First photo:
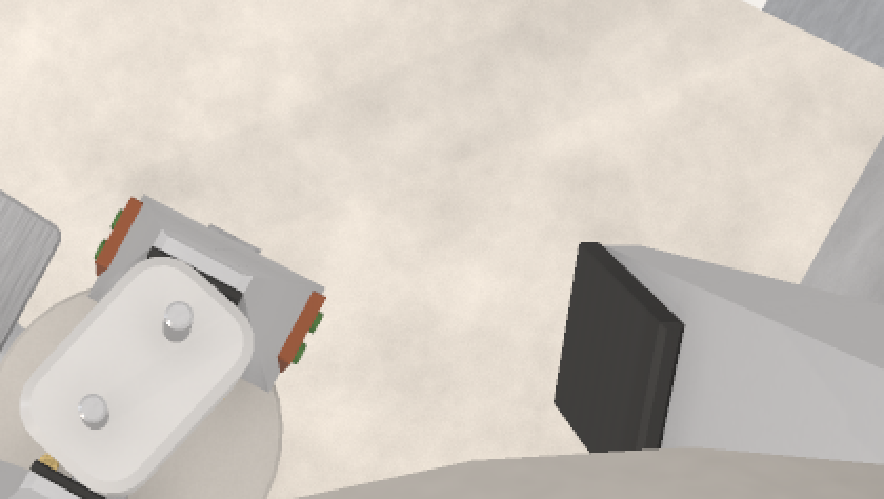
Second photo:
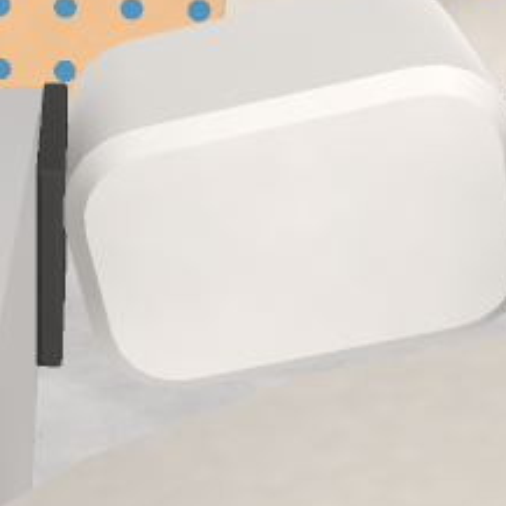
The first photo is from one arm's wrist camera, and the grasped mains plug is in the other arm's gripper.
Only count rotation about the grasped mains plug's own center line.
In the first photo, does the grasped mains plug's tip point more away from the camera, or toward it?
toward
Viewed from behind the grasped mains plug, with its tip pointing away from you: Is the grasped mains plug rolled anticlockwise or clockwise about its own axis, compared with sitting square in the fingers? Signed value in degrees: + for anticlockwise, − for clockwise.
14
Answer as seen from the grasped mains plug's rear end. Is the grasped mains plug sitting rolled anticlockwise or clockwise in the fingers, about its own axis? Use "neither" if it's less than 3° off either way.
anticlockwise
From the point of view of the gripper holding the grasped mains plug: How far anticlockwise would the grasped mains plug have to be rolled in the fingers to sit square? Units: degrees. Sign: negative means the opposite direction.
-14
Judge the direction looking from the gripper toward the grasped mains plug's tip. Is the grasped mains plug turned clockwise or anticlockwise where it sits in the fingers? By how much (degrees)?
anticlockwise, 14°
